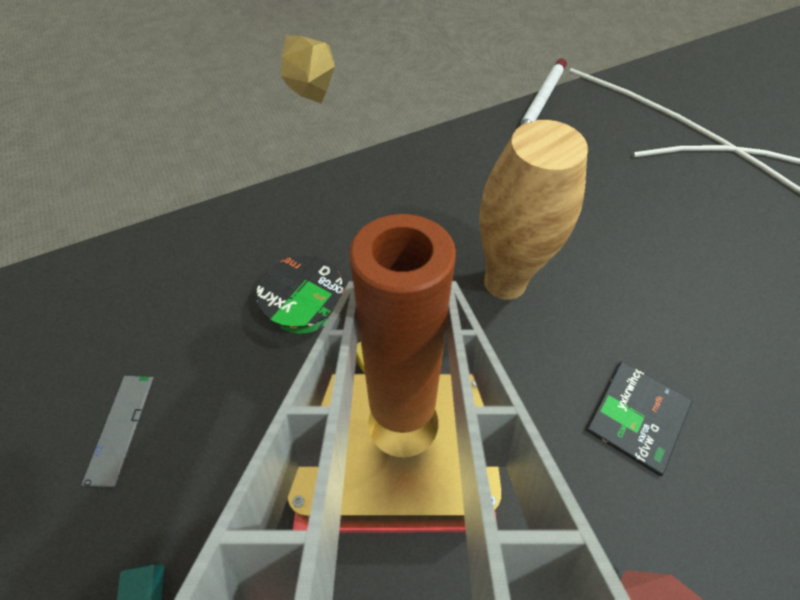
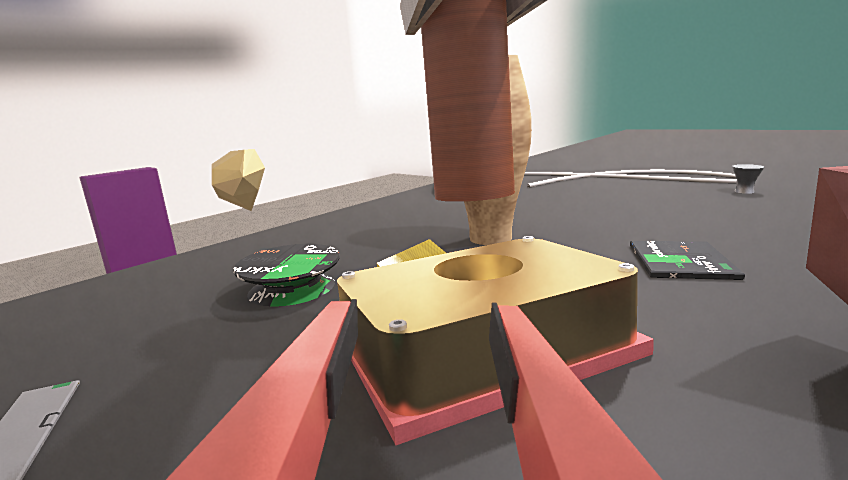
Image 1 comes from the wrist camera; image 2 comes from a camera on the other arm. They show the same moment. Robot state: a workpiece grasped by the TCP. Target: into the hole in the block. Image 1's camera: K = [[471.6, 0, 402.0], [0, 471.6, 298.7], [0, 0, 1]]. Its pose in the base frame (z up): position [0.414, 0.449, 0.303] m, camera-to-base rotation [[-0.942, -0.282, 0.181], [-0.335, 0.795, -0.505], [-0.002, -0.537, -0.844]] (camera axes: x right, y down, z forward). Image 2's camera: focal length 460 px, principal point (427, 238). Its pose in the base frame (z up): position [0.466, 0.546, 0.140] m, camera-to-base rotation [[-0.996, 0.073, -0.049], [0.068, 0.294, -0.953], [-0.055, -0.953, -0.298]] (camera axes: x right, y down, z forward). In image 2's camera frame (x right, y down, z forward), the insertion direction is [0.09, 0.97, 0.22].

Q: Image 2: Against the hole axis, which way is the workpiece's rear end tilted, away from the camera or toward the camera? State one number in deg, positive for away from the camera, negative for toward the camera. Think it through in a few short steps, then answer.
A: Tip at (474, 194)
50 mm back along its center line: (465, 52)
If it were straight, that would be at (465, 52)
The difference has a component of 0.0 px away from the camera
At about 0.46 px/mm, that's 0.0 / 0.46 = 0.0 mm
Its rear end leans asin(0.0 / 50) = 0° that way
Answer: 0
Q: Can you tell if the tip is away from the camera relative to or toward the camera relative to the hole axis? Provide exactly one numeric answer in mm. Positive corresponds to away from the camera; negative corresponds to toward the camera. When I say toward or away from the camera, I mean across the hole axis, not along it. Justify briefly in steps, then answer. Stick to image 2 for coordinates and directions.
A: Image 2: tip at (474, 194), hole at (477, 266)
Image 1: tip at (402, 400), hole at (403, 422)
Let g be the gap along the axis, d the offset away from image 2's camera, and s the offset to the right in image 2
s ≈ 0.5 mm
In image 2 it looks 26.5 mm out along the axis: 0.96 g + 0.29 d = 26.5
In image 1 it looks 9.2 mm out along the axis: 0.39 g + 0.81 d - 0.44 s = 9.2
Solving: g = 28.2 mm, d = -1.9 mm
Answer: -1.9
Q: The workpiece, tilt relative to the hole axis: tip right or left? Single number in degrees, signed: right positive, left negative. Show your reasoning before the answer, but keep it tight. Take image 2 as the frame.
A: Tip at (474, 194)
50 mm back along its center line: (465, 52)
If it were straight, that would be at (465, 52)
The difference has a component of 0.2 px right
At about 2.9 px/mm, that's 0.2 / 2.9 = 0.1 mm
Its rear end leans asin(0.1 / 50) = 0° that way
Answer: 0
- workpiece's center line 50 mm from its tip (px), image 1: (402, 339)
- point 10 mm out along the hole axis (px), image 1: (403, 413)
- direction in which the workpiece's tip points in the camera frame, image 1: [0.00, 0.61, 0.80]
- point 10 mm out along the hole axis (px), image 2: (476, 241)
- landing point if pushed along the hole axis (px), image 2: (479, 267)
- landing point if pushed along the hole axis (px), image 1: (402, 425)
